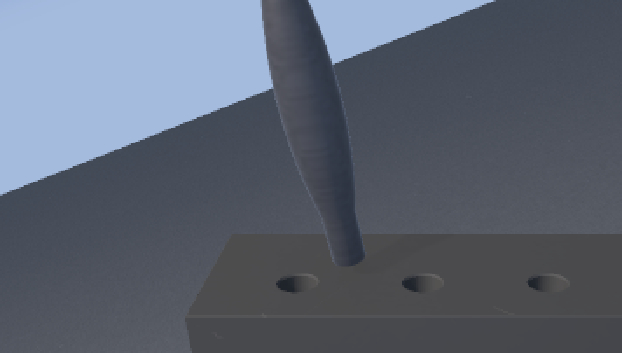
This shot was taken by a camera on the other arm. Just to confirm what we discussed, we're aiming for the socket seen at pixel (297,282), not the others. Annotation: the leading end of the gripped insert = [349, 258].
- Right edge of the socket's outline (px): [317, 281]
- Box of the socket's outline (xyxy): [278, 274, 317, 291]
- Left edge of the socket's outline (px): [278, 284]
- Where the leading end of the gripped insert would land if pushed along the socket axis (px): [351, 276]

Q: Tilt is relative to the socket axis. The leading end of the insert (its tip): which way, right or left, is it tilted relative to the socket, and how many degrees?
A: Right, 9°

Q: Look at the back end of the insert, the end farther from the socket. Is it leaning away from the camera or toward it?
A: Toward it
